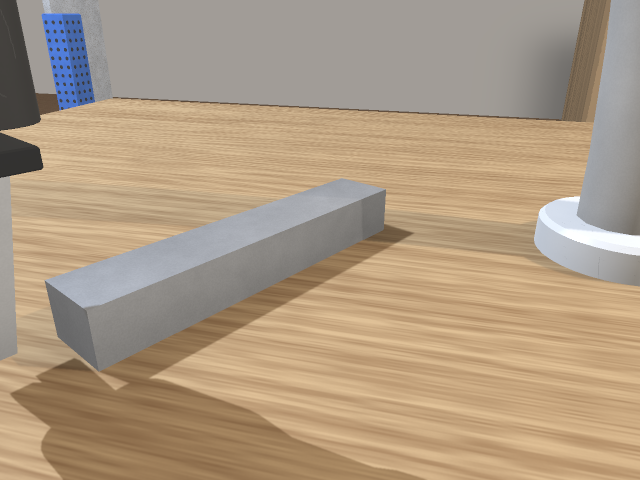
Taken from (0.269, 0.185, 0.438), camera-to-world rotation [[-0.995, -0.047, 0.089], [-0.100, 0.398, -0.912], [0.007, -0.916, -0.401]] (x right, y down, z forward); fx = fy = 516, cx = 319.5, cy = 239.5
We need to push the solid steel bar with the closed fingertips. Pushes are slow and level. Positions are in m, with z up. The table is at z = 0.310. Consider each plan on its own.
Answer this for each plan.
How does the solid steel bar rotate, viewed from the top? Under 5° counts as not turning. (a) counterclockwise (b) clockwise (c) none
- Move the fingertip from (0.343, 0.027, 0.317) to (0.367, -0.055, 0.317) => b
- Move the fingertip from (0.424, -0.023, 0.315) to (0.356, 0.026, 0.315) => a
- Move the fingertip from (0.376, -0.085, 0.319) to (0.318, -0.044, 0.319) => a
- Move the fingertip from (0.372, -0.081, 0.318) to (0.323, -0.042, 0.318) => a
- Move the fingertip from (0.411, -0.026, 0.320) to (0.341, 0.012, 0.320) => a
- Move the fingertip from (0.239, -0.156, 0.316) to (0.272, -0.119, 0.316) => c
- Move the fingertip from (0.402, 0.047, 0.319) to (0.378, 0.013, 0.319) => c
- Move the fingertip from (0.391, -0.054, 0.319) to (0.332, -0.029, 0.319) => a
